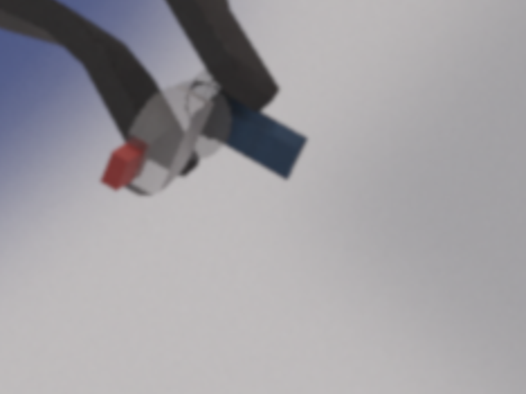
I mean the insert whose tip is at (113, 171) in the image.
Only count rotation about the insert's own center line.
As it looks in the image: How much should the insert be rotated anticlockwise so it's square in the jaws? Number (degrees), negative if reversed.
-23
